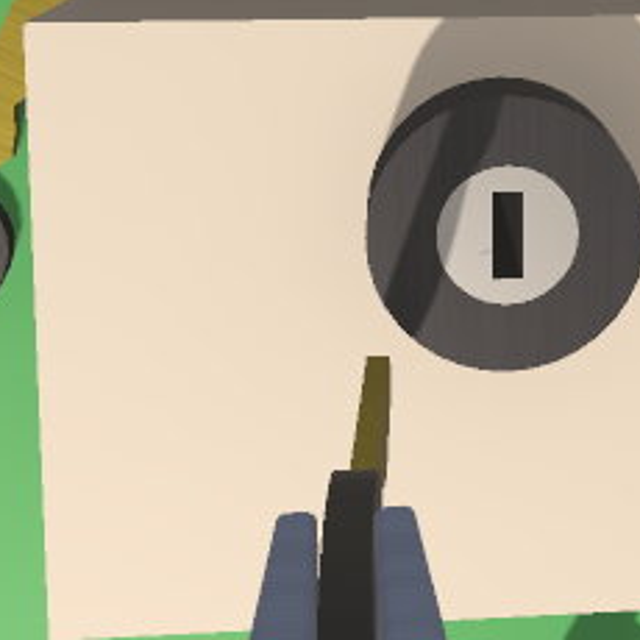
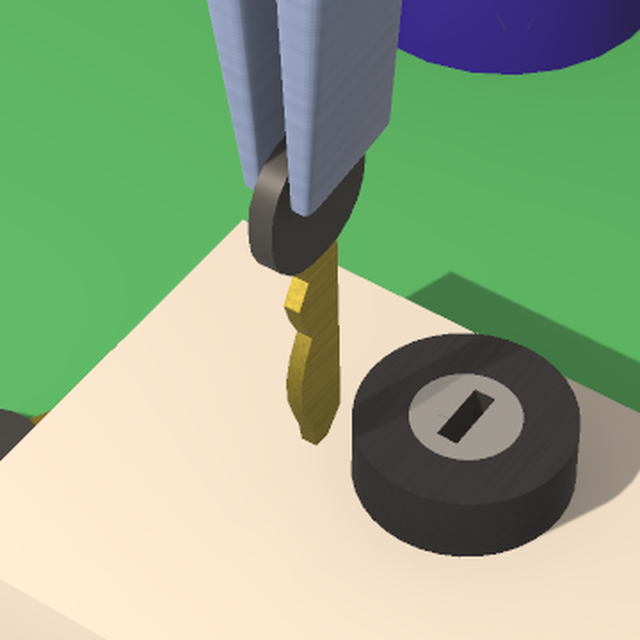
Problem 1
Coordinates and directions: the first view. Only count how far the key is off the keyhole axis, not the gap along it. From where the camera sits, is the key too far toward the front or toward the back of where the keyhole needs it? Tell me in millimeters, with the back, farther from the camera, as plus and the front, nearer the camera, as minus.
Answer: +13 mm

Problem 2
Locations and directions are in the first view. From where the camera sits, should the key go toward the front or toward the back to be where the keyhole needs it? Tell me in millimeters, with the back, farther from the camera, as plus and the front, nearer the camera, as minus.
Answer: -13 mm

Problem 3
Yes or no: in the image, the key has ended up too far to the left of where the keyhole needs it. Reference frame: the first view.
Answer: Yes

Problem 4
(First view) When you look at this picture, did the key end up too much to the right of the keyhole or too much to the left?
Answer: left

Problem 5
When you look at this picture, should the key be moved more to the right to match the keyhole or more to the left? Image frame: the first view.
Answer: right

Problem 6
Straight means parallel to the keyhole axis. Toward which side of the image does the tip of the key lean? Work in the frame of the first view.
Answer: Right
